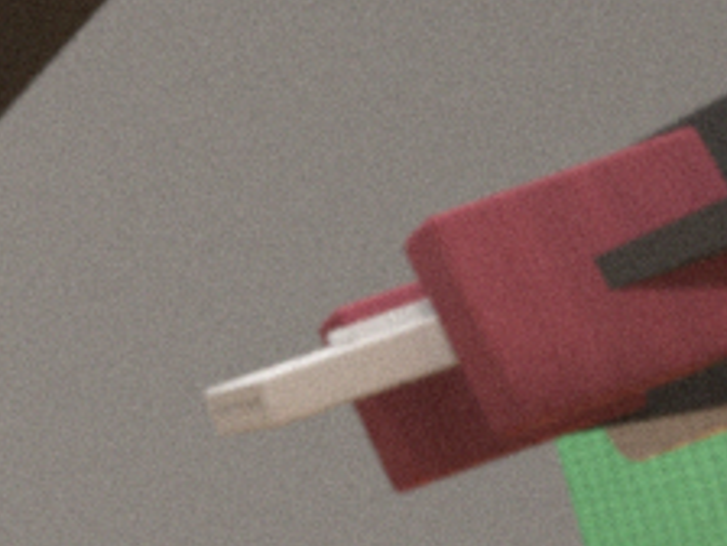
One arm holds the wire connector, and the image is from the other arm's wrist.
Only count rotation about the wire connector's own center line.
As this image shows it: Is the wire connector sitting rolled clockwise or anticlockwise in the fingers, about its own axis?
clockwise

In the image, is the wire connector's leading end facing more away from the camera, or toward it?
toward

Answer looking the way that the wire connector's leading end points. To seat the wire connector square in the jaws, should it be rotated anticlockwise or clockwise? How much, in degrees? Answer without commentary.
clockwise, 13 deg

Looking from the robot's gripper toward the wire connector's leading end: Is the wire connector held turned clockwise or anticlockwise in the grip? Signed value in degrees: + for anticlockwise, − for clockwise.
+13

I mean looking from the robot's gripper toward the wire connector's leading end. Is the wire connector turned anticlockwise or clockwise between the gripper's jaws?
anticlockwise
